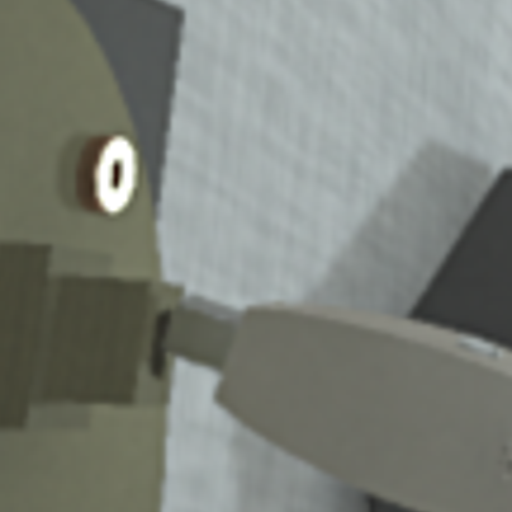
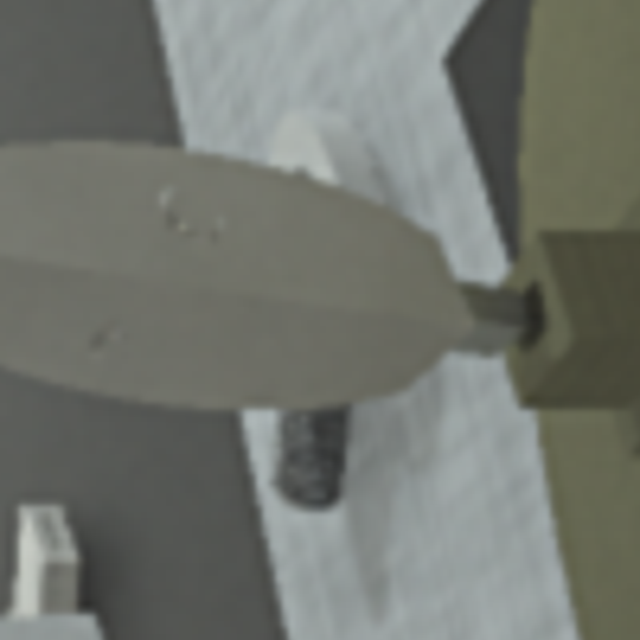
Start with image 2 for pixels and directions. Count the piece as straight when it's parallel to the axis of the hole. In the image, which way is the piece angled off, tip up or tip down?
Tip down
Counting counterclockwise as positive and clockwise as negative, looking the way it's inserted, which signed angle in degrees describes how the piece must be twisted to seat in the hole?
-7°
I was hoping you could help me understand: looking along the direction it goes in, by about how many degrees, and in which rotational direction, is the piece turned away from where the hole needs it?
7° counterclockwise
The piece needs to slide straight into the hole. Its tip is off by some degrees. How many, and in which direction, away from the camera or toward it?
14 degrees, away from the camera.
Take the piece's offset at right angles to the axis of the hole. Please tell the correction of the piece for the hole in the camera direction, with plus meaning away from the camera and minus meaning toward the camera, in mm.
-1.4 mm
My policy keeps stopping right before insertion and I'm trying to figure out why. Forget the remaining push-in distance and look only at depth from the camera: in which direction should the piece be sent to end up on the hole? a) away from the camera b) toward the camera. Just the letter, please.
b
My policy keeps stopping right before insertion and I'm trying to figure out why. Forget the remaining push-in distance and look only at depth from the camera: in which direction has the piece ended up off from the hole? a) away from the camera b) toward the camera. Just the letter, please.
a
